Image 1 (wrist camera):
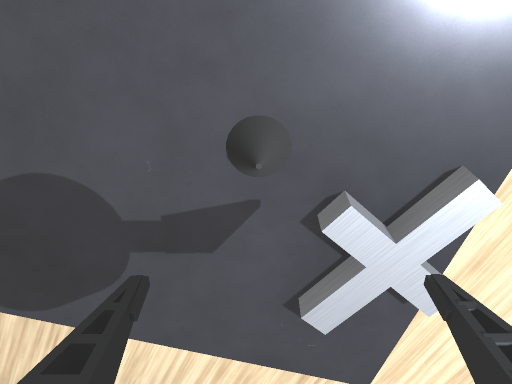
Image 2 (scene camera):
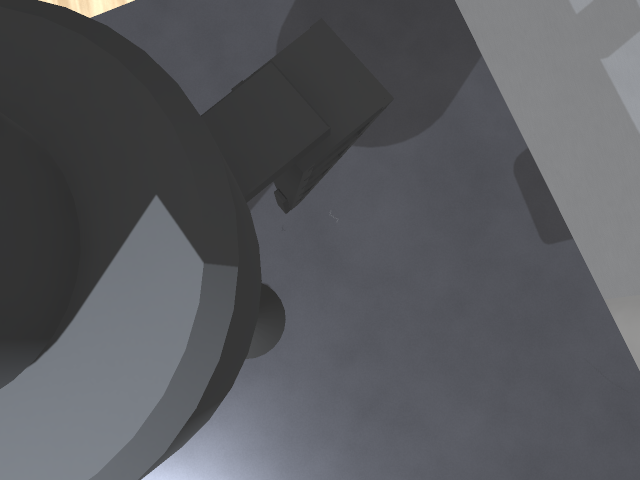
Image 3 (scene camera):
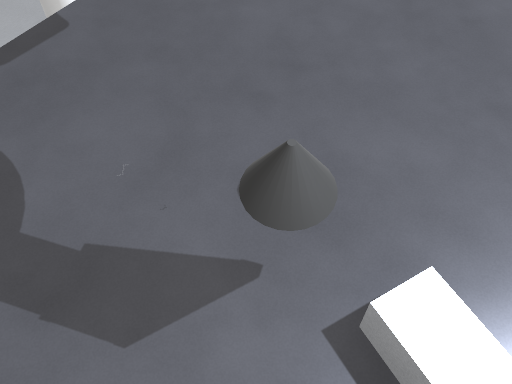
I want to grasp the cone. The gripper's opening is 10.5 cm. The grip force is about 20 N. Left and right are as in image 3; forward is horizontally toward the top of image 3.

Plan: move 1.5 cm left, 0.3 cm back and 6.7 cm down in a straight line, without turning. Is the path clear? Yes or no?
Yes
